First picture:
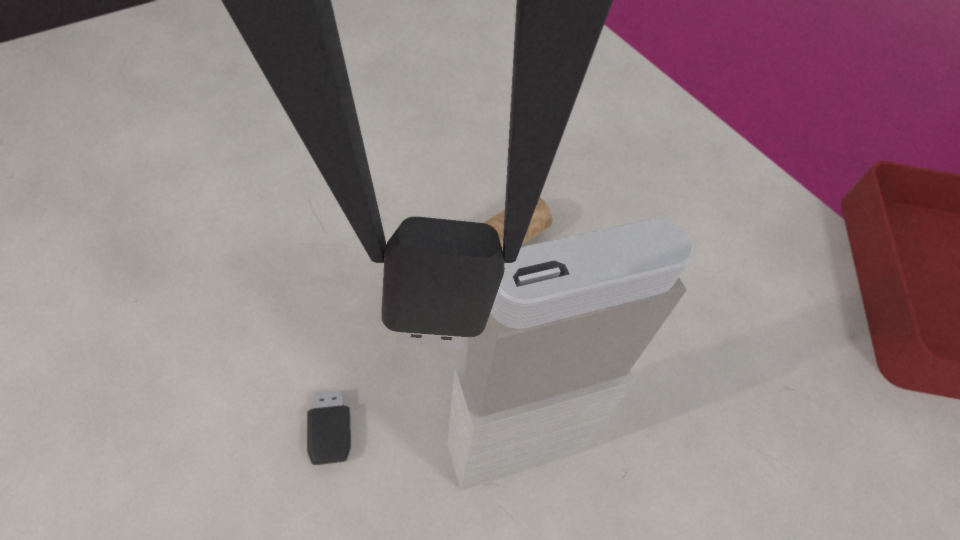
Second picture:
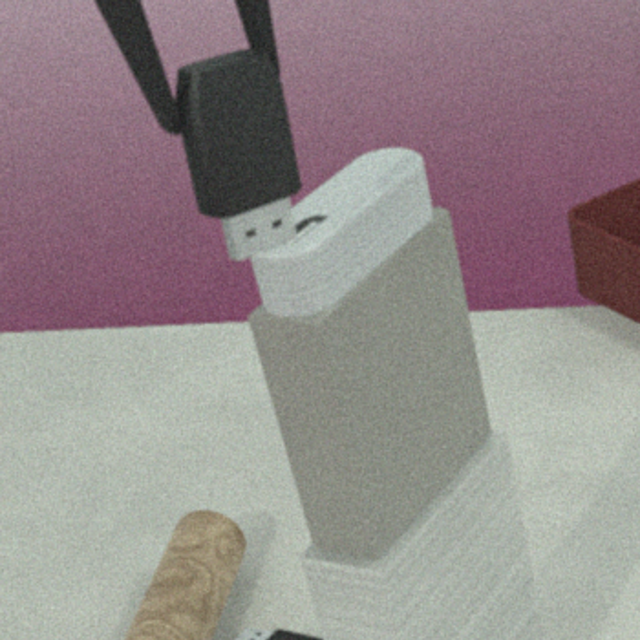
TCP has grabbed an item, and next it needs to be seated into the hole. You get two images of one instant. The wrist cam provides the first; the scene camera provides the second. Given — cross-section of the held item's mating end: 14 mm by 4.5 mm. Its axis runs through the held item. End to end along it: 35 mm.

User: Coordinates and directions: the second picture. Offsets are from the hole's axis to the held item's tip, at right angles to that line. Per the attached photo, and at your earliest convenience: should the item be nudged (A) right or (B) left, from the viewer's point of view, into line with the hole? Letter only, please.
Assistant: A
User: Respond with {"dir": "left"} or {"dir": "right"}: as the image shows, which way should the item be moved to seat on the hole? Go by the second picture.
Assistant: {"dir": "right"}
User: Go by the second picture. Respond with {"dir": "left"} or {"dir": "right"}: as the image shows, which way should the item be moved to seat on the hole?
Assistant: {"dir": "right"}
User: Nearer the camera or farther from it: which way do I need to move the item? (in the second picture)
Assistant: Farther from it.
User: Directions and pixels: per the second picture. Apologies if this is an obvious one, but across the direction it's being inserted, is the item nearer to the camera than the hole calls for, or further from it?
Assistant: nearer
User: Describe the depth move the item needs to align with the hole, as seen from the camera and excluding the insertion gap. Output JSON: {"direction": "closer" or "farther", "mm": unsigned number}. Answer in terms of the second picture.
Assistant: {"direction": "farther", "mm": 36.8}
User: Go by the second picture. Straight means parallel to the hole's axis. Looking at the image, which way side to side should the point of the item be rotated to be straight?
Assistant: Right
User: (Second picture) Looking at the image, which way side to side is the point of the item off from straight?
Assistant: Left
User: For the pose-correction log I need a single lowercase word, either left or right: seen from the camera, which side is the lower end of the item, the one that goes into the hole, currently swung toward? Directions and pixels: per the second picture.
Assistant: left
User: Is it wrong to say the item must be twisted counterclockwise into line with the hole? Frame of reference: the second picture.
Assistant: No
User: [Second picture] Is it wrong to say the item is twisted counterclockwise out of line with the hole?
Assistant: Yes
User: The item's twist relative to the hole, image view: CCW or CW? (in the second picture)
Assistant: CW
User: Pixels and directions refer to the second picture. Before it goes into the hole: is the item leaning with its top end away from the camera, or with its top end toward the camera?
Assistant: away
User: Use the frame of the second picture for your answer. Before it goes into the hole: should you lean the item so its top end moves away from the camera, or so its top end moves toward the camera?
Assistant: toward
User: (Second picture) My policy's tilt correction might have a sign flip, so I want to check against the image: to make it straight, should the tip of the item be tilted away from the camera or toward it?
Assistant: The tip should be tilted away from the camera.
